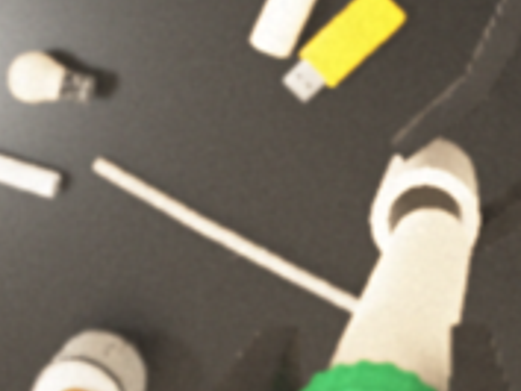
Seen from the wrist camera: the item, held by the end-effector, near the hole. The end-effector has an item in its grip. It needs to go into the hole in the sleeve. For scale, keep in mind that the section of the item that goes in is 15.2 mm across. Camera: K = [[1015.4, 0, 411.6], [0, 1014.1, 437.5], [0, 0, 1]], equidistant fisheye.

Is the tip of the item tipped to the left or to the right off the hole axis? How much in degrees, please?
right, 3°

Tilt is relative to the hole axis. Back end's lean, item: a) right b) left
b

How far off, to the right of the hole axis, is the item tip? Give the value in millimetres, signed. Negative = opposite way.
1.4
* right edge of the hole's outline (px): (464, 221)
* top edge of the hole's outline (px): (425, 182)
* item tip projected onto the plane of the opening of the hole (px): (432, 236)
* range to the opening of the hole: 20.7 cm
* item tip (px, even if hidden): (431, 246)

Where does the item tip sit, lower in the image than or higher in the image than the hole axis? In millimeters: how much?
lower, 3.2 mm

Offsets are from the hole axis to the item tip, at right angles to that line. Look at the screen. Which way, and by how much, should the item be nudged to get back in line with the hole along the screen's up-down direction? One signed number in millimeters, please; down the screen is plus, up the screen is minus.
-3.2 mm
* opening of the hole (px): (425, 221)
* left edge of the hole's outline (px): (386, 220)
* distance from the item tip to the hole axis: 3.5 mm
